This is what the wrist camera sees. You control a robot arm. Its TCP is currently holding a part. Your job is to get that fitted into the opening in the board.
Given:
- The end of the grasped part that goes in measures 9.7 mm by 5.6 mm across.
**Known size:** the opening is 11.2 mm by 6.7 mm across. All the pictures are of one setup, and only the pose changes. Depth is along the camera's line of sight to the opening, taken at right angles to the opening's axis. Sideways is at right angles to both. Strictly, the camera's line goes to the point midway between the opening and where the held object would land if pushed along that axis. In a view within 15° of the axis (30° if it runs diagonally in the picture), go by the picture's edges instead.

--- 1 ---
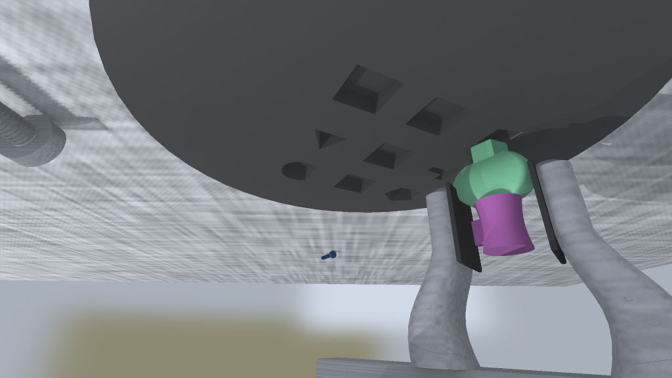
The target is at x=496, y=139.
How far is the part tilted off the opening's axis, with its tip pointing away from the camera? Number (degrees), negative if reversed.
0
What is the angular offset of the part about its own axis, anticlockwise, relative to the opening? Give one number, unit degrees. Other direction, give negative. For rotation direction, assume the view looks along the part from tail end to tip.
-12

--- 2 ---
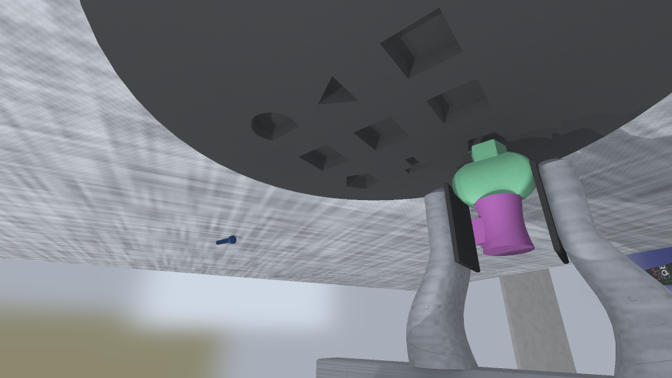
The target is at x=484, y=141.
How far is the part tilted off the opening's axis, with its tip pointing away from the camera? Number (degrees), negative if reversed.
0
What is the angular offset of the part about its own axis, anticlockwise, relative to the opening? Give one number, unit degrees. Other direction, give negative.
0

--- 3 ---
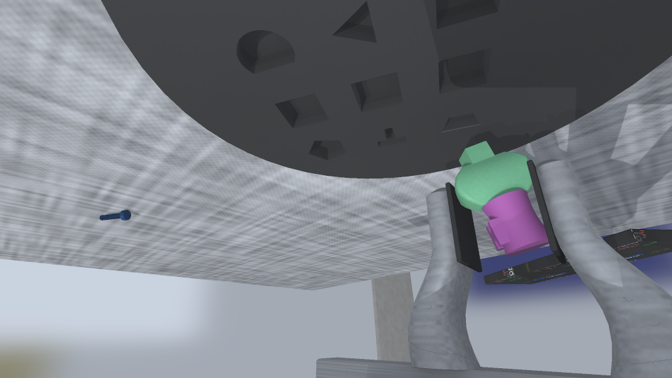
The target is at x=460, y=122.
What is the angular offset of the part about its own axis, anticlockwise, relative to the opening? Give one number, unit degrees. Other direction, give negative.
1

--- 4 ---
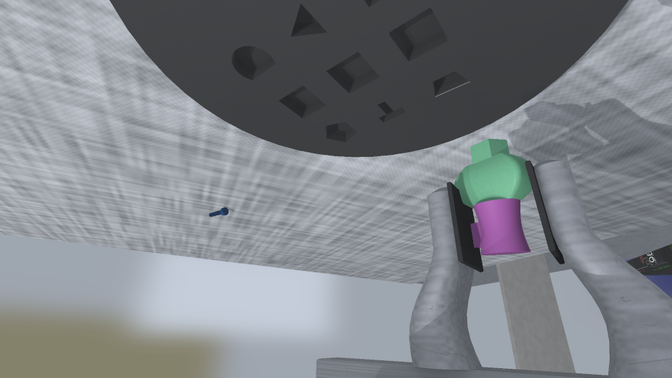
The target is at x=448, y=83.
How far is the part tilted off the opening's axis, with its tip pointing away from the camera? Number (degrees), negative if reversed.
-11
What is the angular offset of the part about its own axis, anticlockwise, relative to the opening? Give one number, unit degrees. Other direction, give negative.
23

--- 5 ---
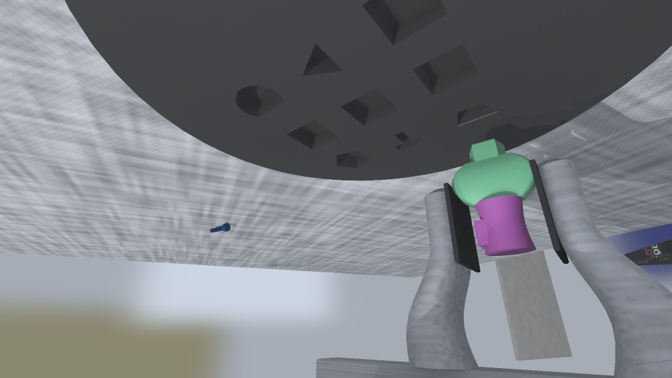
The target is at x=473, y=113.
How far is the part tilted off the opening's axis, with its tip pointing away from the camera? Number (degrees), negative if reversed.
-3
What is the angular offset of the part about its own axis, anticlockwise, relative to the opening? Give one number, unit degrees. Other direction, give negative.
-6

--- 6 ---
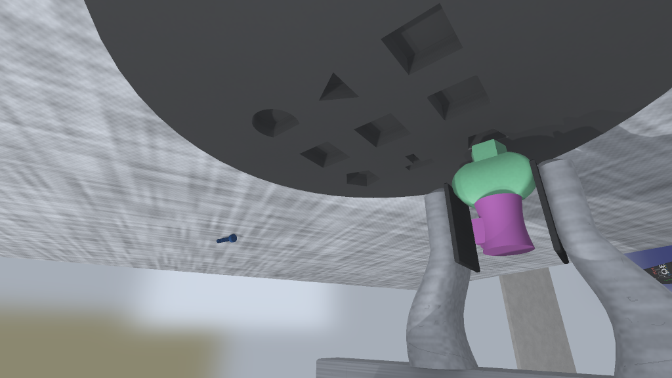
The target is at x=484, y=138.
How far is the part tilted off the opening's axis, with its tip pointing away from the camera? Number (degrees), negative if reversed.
0
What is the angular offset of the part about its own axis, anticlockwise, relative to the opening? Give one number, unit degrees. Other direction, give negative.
0
